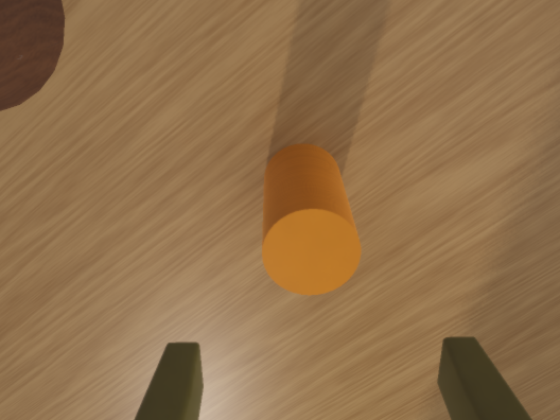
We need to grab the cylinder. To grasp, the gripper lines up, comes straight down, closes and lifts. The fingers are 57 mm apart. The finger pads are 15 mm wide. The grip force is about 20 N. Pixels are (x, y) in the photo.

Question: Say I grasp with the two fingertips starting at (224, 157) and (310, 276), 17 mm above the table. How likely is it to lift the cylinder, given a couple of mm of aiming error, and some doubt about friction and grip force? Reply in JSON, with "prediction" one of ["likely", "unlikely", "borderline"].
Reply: {"prediction": "borderline"}
